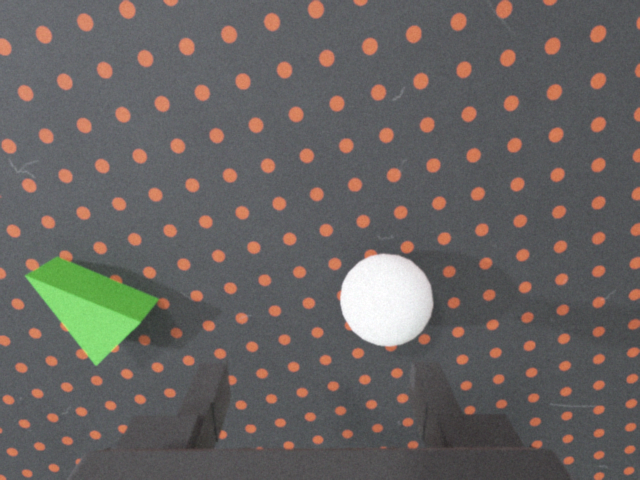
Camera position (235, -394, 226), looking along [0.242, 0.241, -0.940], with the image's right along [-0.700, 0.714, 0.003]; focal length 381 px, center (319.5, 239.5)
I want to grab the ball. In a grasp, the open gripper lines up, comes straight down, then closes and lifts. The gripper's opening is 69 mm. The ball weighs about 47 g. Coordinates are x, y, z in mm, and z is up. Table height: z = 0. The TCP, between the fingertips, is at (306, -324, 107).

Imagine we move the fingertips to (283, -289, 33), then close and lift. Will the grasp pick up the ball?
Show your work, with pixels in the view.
Open fingertips: (330, 302) and (450, 301)
Their height above the table: 33 mm
Way in: clear.
The fingers overlap it by 20 mm from their tips.
Width at the pads: 51 mm
Once gripped, the pads press on it about 10° from head-on.
Weight: about 47 g
Center of mass: (385, 299), 2 mm horizontally from the middle of where it's gripped
The pads can hold that.
Answer: Yes

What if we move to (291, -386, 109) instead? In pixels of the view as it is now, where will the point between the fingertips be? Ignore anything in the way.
(215, 249)

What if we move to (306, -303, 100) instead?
(355, 395)
